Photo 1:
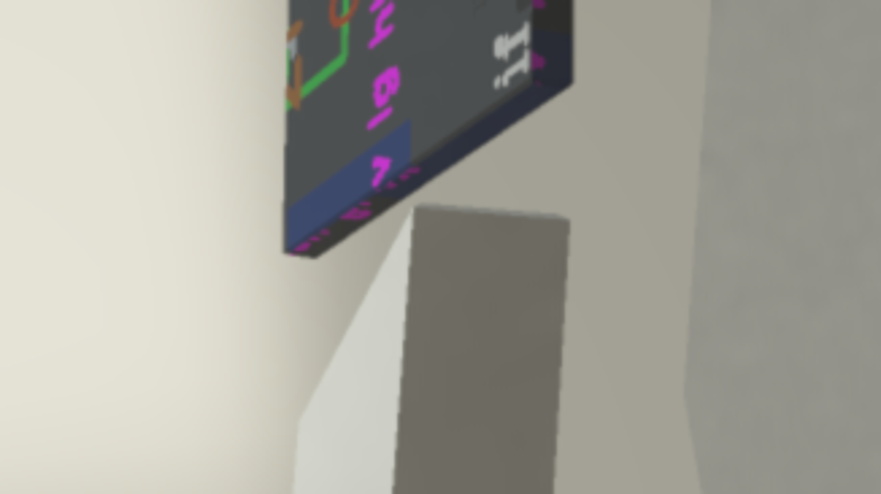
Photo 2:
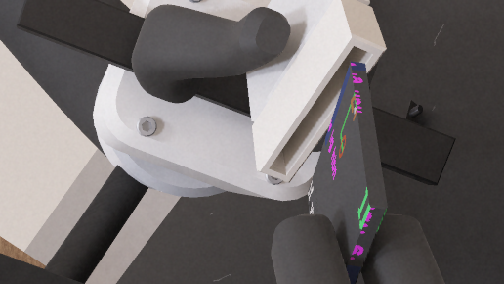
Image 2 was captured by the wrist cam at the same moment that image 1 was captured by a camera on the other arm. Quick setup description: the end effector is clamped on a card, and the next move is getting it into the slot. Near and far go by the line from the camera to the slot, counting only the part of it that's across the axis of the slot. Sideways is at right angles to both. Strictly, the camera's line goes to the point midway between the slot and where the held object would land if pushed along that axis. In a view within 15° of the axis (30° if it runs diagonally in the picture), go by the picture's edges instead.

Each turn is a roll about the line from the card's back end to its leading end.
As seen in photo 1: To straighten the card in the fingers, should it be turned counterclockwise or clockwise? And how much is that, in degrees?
Clockwise, 5°

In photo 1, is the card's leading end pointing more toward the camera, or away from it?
Toward

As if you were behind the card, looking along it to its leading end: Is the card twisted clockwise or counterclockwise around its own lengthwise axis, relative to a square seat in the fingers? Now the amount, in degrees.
Clockwise, 5°

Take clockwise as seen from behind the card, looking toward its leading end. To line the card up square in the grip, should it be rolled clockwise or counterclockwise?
Counterclockwise

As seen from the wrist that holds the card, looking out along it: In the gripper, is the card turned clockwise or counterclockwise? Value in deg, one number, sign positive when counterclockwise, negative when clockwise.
-5
